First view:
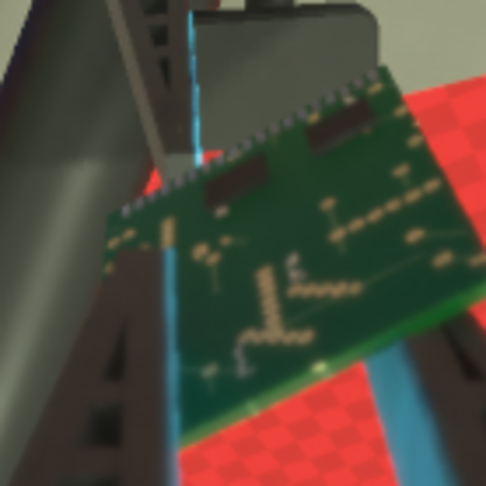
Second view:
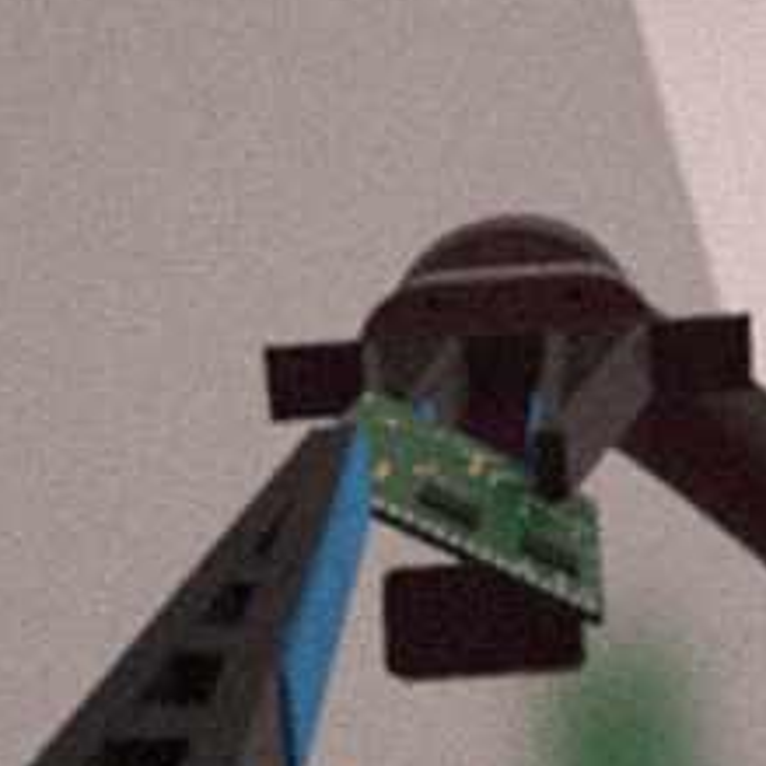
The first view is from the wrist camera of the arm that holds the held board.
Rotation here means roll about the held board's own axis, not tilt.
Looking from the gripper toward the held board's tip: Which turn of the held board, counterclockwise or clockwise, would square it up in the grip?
Clockwise
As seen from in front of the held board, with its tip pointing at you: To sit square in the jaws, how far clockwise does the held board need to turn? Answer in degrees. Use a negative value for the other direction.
-31
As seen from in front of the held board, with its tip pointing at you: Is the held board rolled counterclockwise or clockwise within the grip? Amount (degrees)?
Clockwise, 31 deg
